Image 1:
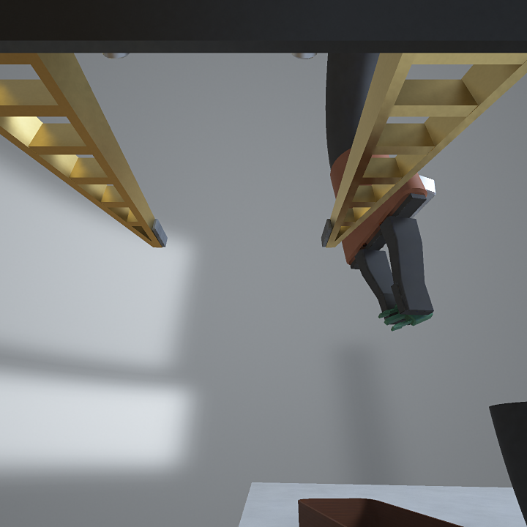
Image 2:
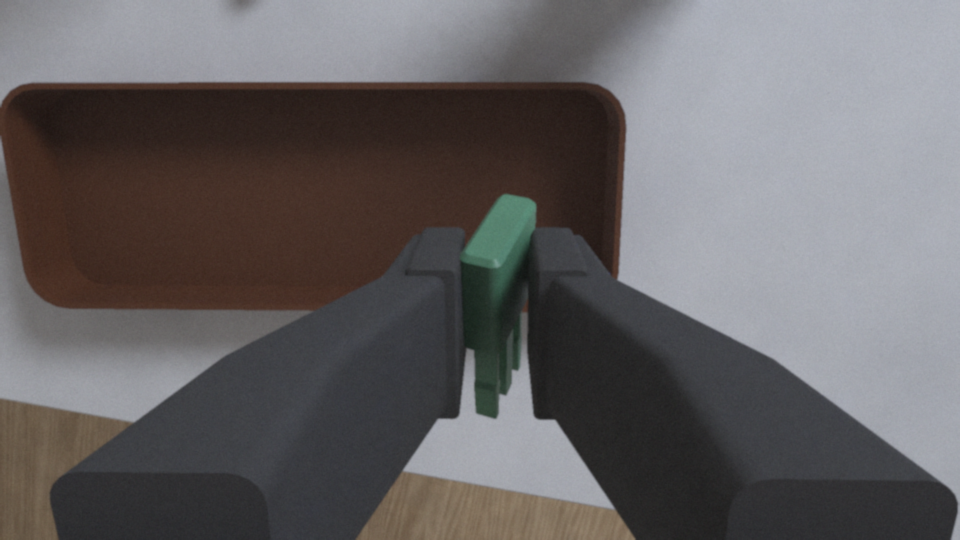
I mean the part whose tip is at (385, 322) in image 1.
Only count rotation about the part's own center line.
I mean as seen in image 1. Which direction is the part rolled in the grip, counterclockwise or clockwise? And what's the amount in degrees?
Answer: 20 degrees counterclockwise
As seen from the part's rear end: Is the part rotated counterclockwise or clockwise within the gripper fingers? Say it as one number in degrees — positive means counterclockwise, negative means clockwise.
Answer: -20
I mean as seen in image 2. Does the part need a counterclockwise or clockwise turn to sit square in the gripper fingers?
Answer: counterclockwise
